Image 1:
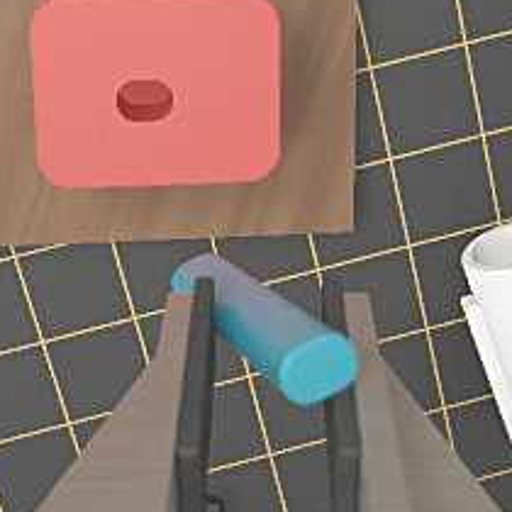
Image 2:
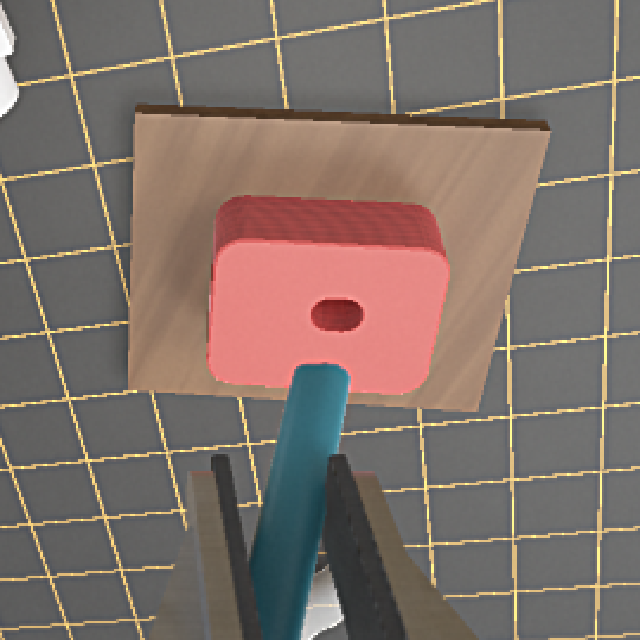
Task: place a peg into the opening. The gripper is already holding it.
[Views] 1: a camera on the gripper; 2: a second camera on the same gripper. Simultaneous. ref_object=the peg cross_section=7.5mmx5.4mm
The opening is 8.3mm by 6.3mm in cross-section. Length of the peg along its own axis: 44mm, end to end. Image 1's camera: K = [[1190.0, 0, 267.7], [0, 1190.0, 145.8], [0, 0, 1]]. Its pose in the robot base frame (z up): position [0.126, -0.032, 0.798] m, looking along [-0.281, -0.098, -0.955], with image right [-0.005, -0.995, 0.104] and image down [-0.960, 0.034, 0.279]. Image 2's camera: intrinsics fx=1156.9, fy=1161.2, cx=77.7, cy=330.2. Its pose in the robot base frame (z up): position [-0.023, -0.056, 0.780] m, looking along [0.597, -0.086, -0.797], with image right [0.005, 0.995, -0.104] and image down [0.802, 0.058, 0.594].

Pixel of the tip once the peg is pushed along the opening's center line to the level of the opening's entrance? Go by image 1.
(189, 192)
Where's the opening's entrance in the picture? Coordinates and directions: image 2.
(336, 315)
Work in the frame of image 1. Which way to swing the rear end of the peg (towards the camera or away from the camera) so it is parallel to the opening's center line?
away
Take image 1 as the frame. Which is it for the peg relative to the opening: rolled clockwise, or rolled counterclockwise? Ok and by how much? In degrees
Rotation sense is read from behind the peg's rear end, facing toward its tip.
counterclockwise, 20°
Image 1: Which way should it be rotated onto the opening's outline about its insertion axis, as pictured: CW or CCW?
CW
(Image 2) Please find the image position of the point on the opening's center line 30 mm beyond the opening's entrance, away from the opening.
(353, 444)
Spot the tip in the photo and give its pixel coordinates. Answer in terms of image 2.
(322, 375)
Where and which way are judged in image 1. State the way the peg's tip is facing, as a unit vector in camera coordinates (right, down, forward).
[-0.29, -0.08, 0.95]
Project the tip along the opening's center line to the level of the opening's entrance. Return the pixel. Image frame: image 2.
(307, 236)
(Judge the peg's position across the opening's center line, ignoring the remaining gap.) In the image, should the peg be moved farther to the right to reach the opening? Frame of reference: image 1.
No
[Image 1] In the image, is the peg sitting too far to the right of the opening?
Yes
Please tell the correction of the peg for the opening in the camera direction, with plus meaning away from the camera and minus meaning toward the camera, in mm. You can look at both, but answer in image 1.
-14.5 mm
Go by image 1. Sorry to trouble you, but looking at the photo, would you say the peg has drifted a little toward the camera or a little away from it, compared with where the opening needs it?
away
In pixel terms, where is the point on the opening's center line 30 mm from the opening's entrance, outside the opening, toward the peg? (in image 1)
(146, 161)
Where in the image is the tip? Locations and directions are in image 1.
(200, 278)
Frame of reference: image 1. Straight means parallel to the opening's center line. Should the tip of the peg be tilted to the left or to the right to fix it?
The tip should be tilted to the right.
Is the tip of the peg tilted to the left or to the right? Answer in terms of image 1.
The tip is tilted to the left.
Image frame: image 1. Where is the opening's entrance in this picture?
(145, 101)
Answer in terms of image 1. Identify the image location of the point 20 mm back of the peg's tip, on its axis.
(245, 313)
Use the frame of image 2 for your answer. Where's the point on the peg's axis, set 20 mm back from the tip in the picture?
(294, 502)
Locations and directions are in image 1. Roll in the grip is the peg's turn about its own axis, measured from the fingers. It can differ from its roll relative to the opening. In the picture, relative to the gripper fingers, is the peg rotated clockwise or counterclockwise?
It's rotated counterclockwise.
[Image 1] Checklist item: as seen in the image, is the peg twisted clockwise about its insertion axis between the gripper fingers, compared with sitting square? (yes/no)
No
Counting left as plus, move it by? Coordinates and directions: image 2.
-3.0 mm
